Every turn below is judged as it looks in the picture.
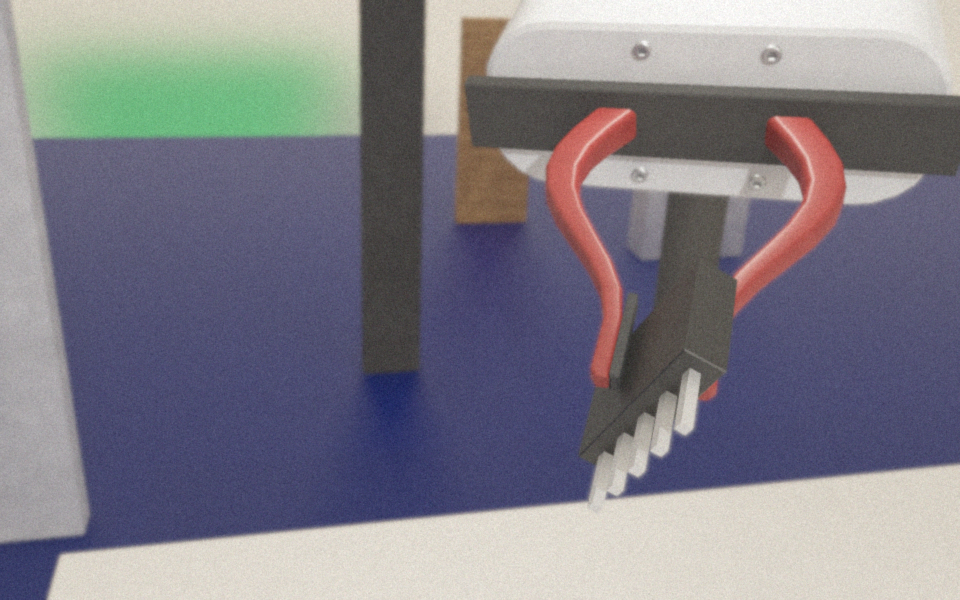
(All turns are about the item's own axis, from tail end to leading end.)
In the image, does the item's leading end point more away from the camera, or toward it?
toward
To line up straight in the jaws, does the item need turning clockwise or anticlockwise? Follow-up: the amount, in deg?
anticlockwise, 30°
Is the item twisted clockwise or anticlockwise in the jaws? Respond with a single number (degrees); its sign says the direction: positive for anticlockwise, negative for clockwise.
-30
